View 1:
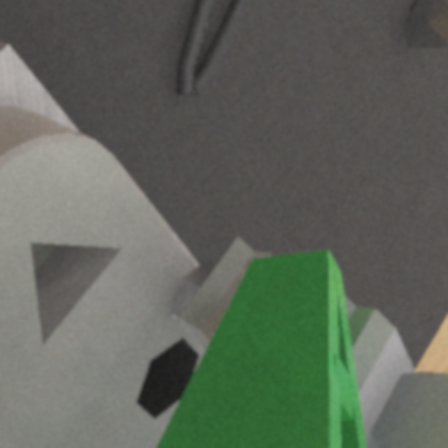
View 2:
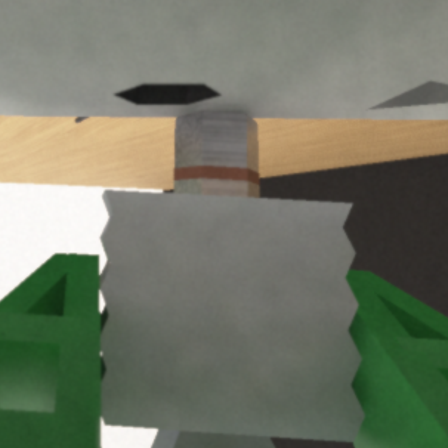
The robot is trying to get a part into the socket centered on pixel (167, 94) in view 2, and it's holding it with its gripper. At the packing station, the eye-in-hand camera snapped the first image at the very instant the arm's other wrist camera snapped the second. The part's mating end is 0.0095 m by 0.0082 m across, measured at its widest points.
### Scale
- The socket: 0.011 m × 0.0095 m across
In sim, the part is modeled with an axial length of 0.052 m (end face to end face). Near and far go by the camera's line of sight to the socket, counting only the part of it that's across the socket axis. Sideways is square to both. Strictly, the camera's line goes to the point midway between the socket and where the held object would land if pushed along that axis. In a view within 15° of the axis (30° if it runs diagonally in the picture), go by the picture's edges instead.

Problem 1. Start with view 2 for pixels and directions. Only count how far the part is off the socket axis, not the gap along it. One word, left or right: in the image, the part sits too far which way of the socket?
right
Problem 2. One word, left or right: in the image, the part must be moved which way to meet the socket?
left
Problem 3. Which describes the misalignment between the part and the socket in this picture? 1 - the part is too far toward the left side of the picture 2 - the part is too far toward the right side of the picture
2
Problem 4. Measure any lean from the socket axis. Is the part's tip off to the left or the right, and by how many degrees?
The right, 3°
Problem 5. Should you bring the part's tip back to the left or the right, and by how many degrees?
The left, 3°
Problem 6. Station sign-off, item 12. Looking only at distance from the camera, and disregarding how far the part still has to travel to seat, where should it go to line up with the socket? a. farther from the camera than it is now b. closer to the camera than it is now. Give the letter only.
b
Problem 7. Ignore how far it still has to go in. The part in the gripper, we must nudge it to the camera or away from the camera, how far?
To the camera, 11 mm.
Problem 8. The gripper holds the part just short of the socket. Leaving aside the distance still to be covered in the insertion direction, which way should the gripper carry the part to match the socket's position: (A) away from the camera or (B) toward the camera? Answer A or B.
B
